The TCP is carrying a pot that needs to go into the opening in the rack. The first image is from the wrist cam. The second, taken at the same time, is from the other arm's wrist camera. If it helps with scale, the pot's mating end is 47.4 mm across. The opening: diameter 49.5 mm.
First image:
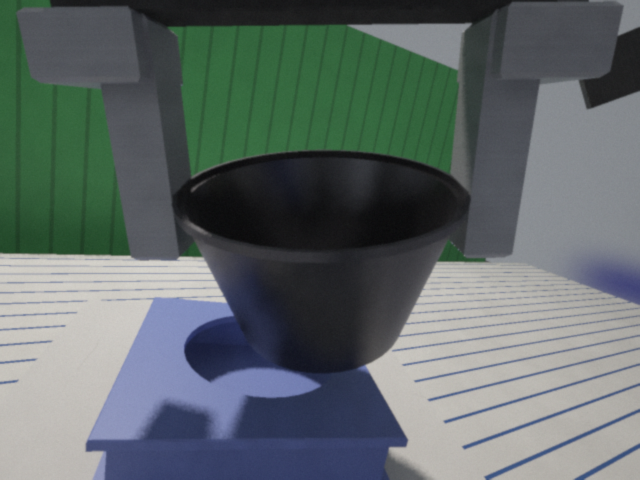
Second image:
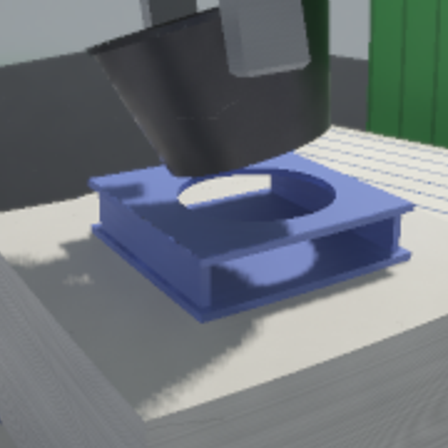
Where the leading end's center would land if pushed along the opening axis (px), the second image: (250, 213)
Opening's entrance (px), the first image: (262, 348)
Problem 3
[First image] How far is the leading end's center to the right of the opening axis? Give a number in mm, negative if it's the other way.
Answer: 16.3
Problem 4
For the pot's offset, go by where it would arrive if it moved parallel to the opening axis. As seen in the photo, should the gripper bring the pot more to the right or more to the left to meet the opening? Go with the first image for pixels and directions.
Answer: It should bring it more to the left.
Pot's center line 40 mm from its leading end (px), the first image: (320, 186)
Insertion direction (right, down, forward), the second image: [0.01, 0.97, 0.23]
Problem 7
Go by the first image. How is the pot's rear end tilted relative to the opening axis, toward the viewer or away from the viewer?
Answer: Toward
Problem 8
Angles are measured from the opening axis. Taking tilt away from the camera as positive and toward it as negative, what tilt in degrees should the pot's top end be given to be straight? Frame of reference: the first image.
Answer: +14°
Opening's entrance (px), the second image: (256, 192)
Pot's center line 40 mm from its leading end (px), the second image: (208, 12)
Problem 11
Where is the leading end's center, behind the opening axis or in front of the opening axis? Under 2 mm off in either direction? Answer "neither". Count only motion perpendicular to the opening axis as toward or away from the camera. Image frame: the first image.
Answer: In front
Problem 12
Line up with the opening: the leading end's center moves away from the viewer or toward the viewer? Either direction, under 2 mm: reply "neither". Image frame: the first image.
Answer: Away
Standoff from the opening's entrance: 19.6 mm
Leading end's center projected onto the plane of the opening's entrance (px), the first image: (310, 370)
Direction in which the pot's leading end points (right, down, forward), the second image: [0.29, 0.95, 0.12]
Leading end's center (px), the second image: (250, 148)
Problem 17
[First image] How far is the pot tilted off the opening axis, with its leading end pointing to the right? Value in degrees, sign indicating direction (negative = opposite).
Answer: 11
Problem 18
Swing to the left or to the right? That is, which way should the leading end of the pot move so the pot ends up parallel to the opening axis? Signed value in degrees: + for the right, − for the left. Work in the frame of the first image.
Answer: -11
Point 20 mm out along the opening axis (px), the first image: (272, 292)
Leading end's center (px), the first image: (321, 313)
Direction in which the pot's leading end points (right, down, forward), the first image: [0.01, 0.89, 0.45]
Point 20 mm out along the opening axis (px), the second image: (256, 129)
